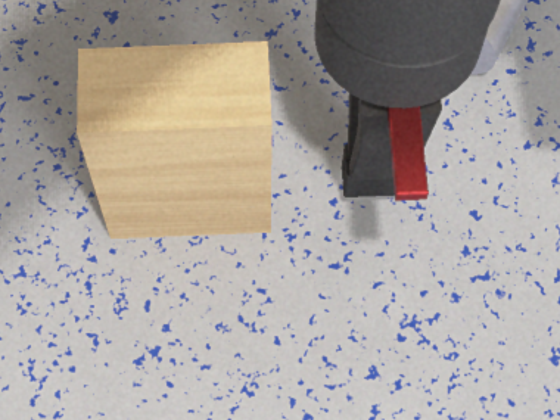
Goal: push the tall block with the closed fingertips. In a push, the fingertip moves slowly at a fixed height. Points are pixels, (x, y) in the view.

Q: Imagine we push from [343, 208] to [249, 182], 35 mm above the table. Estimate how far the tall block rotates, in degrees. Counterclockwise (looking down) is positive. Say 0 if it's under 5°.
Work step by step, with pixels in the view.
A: In the view, it goes mostly left.
The center of mass is at [182, 148]. Projected to the push's height, it's at [184, 164].
The push's line passes through the center of mass.
Pushing left, through the center of mass, slides it with almost no turn.
Answer: 0
